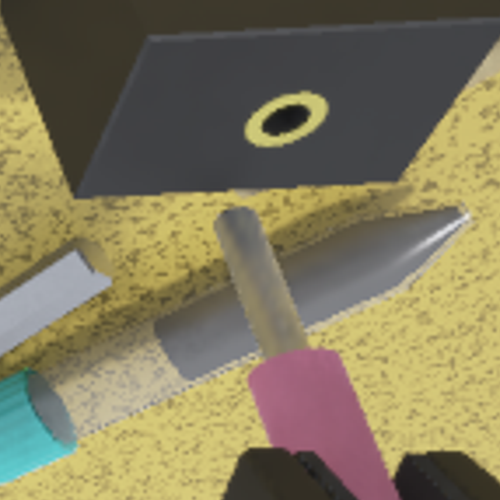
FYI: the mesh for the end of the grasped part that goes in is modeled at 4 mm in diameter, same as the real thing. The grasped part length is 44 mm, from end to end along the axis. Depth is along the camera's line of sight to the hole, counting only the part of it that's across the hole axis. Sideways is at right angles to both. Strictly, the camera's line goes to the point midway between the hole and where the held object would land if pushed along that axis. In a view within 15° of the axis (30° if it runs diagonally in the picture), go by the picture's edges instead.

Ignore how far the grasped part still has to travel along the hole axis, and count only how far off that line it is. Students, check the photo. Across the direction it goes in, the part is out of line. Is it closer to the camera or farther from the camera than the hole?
Farther

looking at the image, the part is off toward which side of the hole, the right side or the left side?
the left side

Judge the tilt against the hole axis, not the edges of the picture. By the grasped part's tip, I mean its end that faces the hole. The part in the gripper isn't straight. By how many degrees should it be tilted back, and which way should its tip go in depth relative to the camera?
3°, tip away from the camera

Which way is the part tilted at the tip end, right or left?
Right

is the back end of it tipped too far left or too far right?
left
